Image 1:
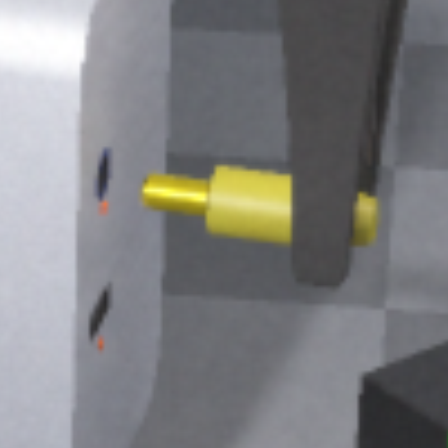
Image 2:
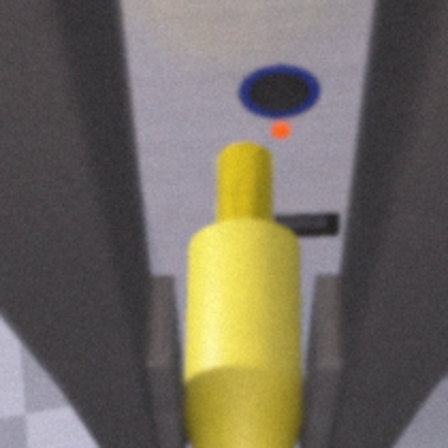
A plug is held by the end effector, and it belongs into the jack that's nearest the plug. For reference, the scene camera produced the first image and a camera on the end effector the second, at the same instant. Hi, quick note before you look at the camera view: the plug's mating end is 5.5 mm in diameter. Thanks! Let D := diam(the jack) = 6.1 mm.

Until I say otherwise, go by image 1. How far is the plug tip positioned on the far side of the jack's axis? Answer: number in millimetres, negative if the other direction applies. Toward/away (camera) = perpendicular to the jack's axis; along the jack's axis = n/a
-3.0

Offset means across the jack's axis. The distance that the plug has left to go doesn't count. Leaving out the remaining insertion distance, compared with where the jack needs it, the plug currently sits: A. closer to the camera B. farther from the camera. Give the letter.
A

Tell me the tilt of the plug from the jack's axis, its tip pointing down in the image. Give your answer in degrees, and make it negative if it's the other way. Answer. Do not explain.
0
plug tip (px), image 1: (143, 189)
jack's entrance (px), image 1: (103, 174)
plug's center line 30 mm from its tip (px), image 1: (338, 217)
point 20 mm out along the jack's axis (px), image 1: (231, 192)
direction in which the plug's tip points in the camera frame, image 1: [-0.96, -0.13, 0.23]
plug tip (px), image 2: (245, 153)
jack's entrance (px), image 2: (279, 92)
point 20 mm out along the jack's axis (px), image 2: (280, 266)
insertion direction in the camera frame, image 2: [0.05, -0.92, 0.40]
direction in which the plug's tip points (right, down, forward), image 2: [0.05, -0.92, 0.40]
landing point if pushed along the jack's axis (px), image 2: (245, 94)
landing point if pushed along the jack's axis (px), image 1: (98, 183)

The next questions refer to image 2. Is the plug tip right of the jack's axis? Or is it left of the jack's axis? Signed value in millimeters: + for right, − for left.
-3.3

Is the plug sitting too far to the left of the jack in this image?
Yes
